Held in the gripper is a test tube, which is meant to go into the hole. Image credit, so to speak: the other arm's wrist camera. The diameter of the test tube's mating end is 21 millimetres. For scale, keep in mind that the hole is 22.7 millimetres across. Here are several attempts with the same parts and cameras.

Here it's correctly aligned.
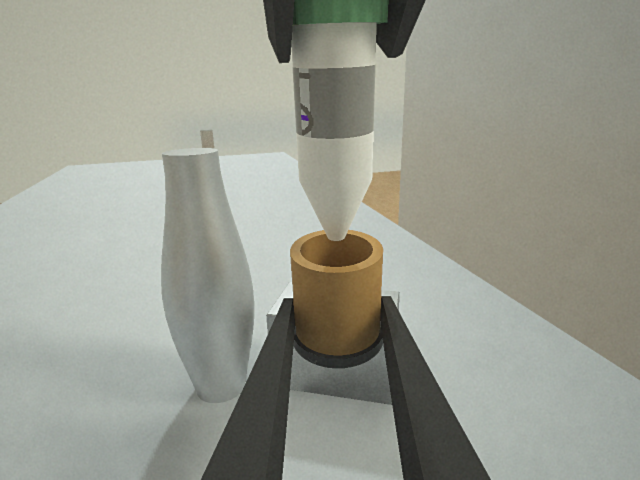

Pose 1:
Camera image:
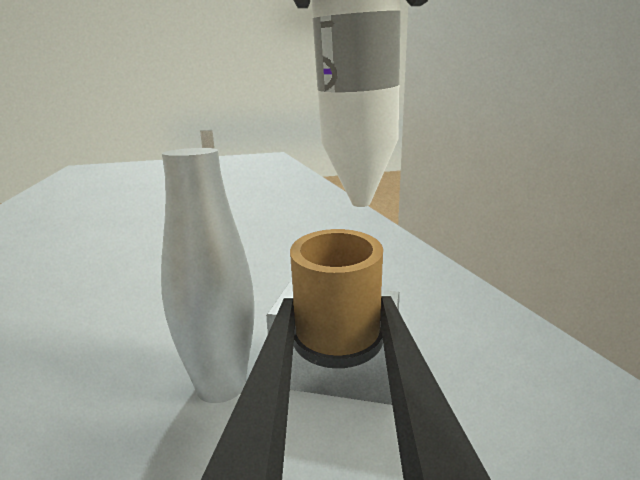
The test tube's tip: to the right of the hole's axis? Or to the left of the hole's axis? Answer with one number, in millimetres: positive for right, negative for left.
7.5
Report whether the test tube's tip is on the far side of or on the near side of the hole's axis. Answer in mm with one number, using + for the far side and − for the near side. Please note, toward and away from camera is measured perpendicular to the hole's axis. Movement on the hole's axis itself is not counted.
-0.3
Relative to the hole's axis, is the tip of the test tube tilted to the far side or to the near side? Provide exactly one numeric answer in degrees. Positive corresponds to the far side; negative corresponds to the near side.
0
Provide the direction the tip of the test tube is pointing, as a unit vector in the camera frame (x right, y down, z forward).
[0.07, 0.89, 0.45]

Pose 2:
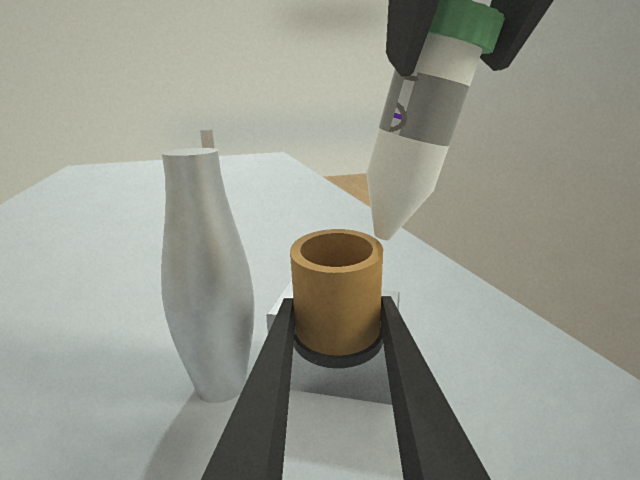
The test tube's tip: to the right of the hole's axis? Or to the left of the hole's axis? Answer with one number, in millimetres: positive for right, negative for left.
14.4
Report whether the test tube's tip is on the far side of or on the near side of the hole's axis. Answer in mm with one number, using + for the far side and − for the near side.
6.2
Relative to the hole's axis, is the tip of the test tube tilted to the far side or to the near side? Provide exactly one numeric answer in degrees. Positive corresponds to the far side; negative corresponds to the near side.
-6
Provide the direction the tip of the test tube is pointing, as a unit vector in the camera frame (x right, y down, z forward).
[-0.22, 0.90, 0.37]

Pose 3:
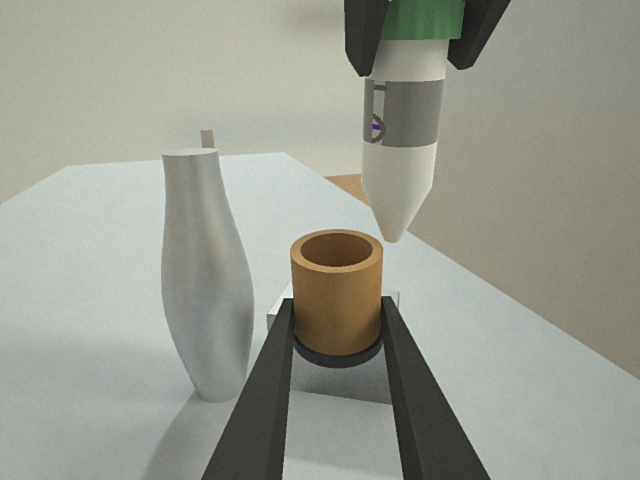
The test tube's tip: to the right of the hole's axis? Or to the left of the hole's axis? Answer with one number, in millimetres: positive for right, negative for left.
17.4
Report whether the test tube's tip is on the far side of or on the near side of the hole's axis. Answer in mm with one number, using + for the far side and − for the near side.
7.0
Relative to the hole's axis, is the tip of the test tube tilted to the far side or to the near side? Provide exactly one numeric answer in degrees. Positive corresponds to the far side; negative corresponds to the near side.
0
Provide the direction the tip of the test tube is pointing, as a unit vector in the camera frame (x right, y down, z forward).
[0.01, 0.89, 0.46]

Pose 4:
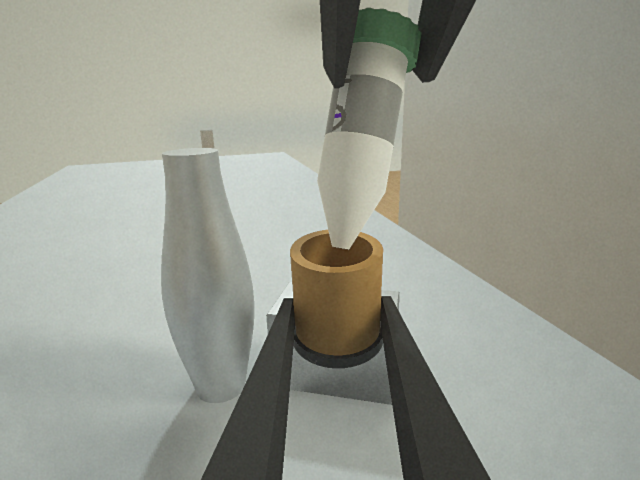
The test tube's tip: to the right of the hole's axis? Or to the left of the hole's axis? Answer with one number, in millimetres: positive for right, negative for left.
1.3
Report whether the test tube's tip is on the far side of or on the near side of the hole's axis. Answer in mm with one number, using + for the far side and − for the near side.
-3.0
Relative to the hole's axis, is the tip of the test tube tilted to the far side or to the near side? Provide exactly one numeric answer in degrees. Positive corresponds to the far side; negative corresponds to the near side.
-27
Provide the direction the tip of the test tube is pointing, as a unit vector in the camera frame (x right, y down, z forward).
[-0.17, 0.99, 0.01]

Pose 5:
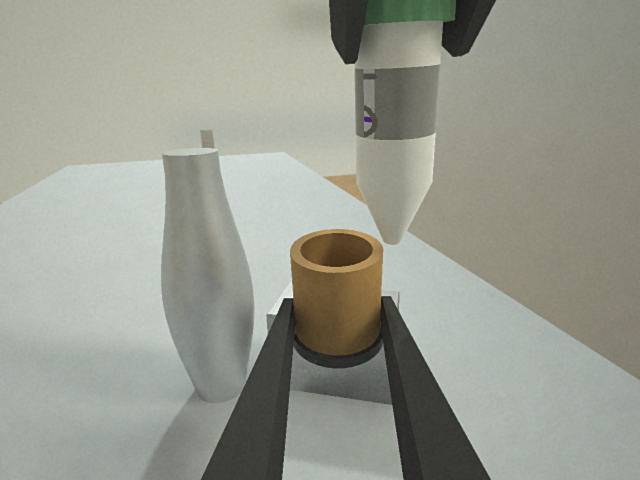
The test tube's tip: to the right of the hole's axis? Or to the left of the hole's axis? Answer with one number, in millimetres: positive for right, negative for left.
17.0
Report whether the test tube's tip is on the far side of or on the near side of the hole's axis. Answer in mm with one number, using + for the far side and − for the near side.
-1.0
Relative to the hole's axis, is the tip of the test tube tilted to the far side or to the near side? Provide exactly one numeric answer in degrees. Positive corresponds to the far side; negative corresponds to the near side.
-1
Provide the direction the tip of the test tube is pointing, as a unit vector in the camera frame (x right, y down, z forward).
[0.05, 0.90, 0.43]

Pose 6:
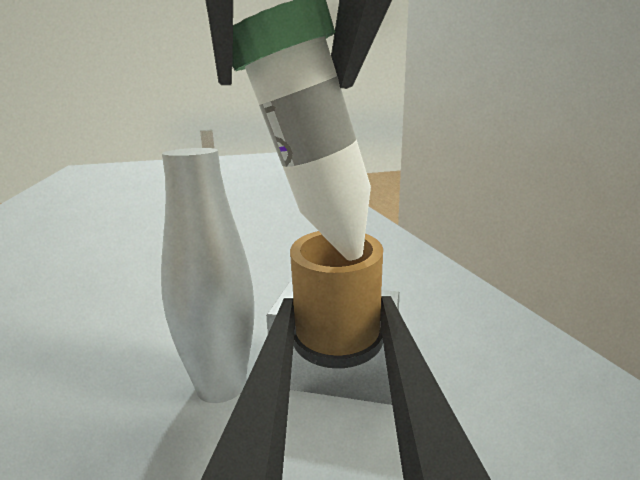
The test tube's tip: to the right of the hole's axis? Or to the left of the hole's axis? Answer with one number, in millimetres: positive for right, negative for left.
5.4
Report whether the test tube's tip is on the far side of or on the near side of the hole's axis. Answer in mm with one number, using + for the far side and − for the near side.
-6.4
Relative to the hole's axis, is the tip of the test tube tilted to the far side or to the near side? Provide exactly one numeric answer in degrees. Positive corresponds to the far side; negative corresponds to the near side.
-3
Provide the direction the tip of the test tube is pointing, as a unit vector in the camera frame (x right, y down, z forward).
[0.32, 0.87, 0.36]

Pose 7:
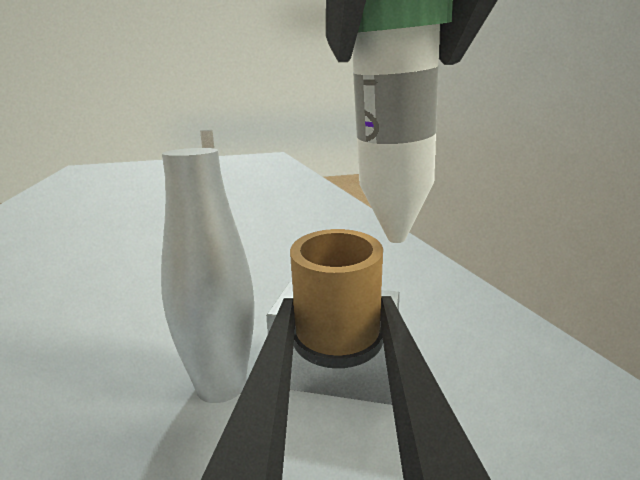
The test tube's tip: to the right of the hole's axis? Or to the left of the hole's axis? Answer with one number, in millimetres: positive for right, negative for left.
18.5
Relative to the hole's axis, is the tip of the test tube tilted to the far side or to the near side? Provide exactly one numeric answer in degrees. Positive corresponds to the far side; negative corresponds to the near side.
2
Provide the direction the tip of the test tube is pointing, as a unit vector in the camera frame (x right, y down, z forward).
[0.10, 0.88, 0.47]
